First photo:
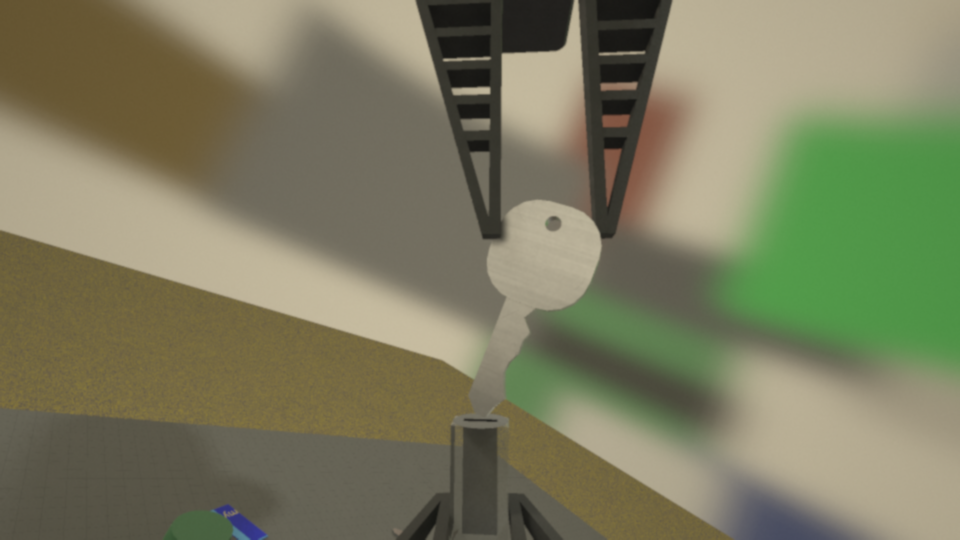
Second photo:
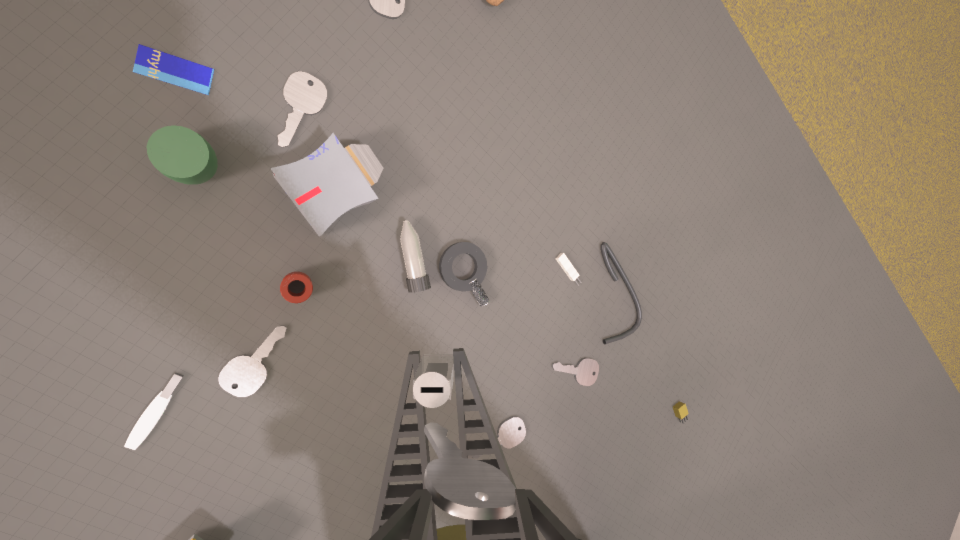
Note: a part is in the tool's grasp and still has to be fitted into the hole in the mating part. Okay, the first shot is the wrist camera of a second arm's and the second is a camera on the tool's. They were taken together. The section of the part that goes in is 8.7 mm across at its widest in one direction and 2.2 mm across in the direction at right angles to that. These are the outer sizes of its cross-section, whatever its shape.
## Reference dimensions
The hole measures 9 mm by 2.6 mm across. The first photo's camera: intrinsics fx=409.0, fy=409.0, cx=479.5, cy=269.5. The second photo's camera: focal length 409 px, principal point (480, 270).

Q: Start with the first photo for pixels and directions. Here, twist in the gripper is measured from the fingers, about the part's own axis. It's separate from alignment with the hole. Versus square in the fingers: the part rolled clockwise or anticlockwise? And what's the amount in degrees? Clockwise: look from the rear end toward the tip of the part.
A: clockwise, 14°
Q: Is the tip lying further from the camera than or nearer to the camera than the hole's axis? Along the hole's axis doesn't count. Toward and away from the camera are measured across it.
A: nearer
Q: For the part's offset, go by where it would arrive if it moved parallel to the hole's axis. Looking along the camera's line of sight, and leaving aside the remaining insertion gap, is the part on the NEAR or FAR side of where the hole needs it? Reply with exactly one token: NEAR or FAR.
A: NEAR
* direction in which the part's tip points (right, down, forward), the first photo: [-0.37, 0.92, -0.09]
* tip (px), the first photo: (481, 414)
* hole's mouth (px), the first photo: (480, 420)
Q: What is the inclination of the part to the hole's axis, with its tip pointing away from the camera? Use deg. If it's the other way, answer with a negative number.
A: 0
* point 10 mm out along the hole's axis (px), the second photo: (428, 400)
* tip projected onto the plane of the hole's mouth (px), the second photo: (434, 419)
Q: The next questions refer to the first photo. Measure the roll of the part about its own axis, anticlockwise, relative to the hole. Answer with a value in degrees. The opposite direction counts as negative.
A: -14
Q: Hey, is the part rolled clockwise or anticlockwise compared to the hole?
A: clockwise
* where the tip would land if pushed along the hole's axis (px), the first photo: (480, 434)
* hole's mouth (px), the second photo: (431, 390)
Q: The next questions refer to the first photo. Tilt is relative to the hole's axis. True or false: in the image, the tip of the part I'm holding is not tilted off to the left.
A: False
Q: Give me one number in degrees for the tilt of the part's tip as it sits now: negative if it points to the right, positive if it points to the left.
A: +21°
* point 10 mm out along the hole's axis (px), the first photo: (480, 381)
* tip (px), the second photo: (433, 425)
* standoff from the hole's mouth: 0.5 cm
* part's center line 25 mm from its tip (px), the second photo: (453, 458)
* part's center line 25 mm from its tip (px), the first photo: (519, 315)
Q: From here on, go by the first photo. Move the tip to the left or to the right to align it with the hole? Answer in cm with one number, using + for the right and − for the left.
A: 0.0
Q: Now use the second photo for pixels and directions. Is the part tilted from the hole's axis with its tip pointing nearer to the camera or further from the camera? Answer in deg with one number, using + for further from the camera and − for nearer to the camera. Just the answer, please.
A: 7
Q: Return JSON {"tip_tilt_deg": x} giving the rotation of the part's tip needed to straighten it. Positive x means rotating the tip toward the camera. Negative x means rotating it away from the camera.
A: {"tip_tilt_deg": 7}
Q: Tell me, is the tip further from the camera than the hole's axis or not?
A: yes
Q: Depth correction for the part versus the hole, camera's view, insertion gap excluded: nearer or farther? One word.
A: nearer
